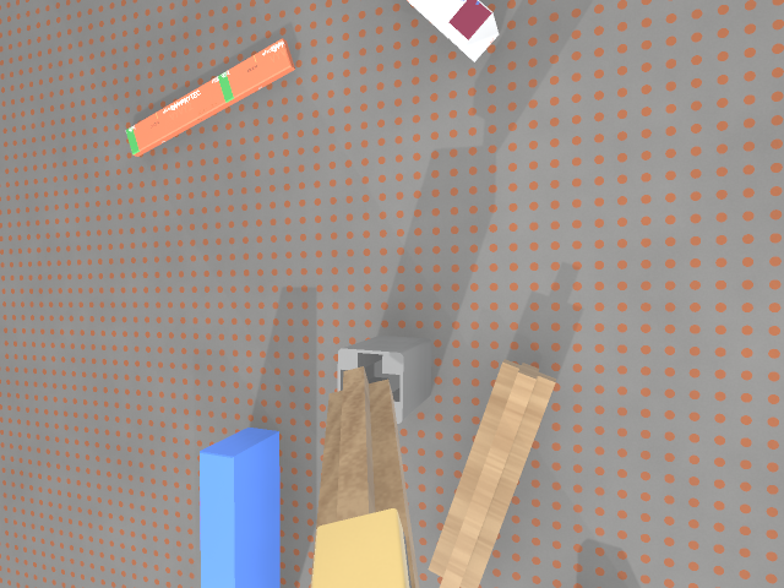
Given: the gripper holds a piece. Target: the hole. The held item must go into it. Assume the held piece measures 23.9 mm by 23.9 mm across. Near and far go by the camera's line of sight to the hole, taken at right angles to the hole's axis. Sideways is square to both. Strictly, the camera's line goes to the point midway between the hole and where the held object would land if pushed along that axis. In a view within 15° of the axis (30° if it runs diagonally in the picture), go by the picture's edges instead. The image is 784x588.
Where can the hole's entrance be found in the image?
(369, 385)
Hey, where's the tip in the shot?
(361, 394)
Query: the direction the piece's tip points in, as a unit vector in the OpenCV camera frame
[-0.07, -0.33, 0.94]
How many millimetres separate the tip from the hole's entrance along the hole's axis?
15.4 mm
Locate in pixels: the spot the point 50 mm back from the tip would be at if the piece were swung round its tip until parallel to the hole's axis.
(295, 434)
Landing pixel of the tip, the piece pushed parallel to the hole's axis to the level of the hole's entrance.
(375, 386)
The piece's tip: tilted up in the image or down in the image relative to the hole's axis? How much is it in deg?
up, 26 deg
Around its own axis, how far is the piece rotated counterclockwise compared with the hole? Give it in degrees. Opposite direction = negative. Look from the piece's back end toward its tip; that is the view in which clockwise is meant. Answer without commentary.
12
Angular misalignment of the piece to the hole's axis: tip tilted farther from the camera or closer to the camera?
farther
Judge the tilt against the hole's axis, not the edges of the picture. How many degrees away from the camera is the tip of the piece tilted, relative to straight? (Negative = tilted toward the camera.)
11°
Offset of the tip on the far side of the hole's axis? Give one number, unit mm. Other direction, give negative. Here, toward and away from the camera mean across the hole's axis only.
-2.3
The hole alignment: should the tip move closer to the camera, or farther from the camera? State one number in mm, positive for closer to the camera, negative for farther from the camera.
-2.3
